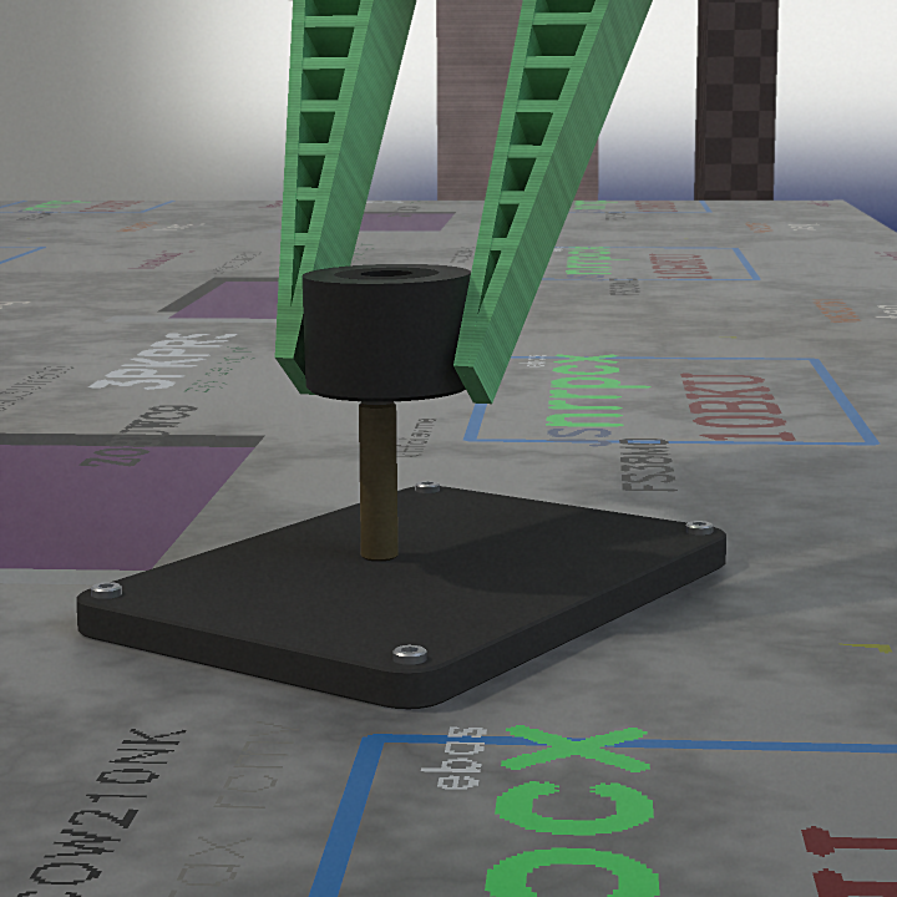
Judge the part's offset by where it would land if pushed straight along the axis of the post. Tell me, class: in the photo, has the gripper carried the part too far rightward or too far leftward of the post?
It has carried it too far rightward.
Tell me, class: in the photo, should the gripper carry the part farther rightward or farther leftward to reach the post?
It should carry it farther leftward.
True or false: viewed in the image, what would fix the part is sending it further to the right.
False
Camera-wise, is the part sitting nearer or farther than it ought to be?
nearer
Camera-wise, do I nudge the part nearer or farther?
farther
